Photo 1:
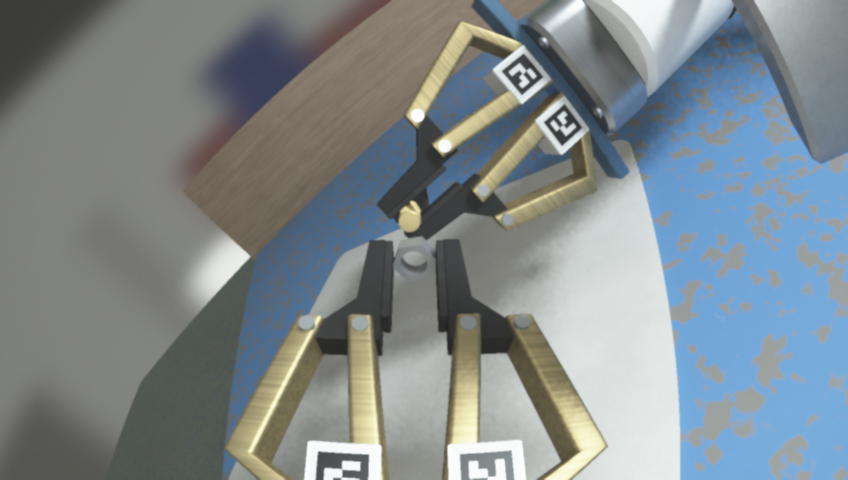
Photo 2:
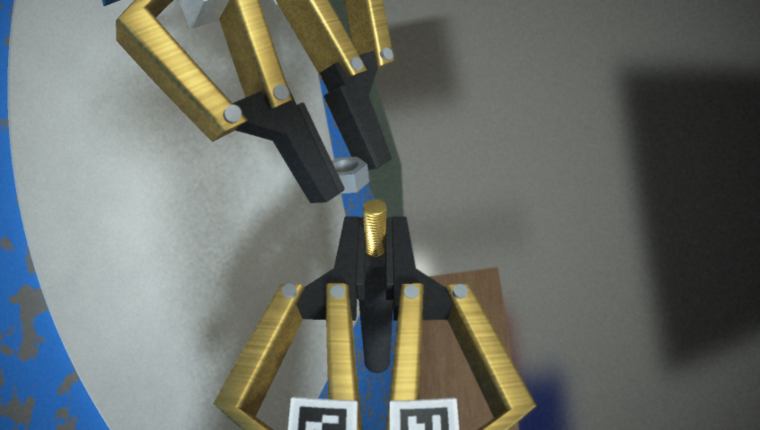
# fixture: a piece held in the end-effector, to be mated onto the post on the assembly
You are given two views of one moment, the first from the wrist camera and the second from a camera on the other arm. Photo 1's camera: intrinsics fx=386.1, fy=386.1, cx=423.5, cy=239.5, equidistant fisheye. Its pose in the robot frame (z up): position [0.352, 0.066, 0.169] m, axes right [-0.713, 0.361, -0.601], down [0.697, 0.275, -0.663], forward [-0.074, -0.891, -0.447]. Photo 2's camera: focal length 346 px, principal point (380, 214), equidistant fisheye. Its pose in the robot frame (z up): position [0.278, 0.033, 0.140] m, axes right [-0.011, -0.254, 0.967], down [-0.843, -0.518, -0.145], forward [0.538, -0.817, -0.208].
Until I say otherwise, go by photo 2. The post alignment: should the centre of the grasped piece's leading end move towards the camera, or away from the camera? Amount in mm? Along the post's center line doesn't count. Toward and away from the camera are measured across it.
towards, 6 mm
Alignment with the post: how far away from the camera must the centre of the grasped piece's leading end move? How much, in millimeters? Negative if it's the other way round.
-6
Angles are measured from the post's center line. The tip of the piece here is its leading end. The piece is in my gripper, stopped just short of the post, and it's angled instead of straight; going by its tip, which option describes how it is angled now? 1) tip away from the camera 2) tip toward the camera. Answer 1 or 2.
2
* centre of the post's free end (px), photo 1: (409, 221)
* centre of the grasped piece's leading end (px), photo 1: (415, 254)
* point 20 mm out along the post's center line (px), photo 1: (407, 236)
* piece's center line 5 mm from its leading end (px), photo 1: (414, 261)
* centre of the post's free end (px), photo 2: (374, 206)
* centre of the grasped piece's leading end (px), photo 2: (347, 184)
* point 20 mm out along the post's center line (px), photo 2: (374, 155)
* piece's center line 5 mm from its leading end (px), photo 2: (345, 170)
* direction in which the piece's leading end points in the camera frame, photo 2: [0.08, 0.82, 0.57]
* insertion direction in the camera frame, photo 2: [0.00, 0.73, 0.69]
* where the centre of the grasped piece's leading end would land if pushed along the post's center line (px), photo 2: (348, 196)
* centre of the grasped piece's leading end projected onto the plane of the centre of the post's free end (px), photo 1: (415, 250)
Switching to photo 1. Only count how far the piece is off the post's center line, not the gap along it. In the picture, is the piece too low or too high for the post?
It's too low in the picture.
